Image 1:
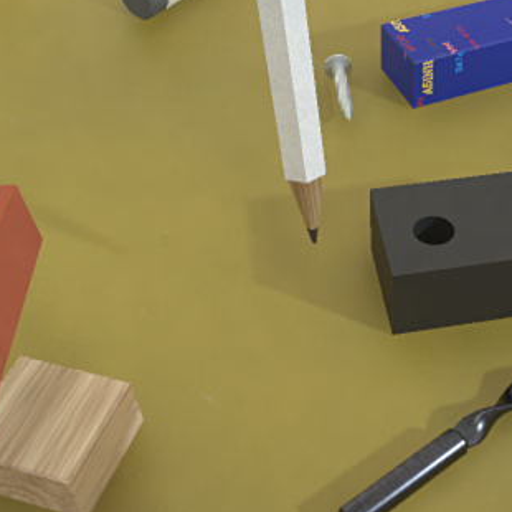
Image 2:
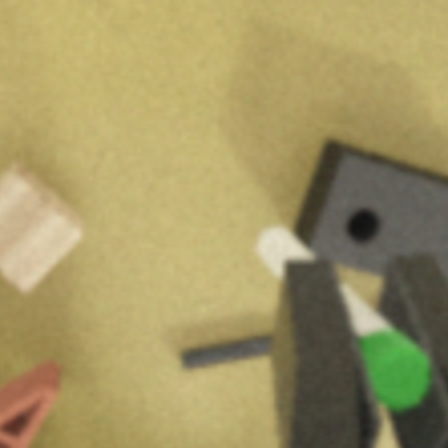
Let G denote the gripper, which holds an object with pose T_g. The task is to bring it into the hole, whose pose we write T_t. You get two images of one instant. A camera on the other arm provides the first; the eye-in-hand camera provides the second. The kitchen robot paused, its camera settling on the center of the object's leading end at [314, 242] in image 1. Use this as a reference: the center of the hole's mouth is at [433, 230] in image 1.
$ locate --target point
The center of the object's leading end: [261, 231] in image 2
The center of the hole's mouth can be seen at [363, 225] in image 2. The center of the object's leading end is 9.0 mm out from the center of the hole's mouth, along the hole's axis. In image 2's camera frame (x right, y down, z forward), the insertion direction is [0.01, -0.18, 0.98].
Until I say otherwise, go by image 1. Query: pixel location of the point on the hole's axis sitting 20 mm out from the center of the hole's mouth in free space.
[437, 169]

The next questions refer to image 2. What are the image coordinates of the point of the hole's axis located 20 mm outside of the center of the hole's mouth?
[382, 247]

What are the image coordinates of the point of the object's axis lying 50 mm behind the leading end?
[299, 270]

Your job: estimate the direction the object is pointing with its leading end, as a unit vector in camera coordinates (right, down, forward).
[0.01, -0.06, 1.00]

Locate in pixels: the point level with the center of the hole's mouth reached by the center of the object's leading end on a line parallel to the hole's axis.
[256, 222]

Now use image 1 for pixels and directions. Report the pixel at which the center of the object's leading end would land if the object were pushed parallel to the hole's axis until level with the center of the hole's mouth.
[316, 268]

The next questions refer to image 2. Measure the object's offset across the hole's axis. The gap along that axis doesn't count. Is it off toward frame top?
Yes

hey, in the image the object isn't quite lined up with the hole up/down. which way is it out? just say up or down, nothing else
up

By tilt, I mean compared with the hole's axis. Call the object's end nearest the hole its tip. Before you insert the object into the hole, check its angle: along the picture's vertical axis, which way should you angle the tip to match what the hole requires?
Up

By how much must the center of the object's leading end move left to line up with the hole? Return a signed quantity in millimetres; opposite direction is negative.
-31.4

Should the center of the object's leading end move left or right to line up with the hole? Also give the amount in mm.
Right, 31.4 mm

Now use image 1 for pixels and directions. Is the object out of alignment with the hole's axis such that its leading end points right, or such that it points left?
Right

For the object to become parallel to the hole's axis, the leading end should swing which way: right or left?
Left
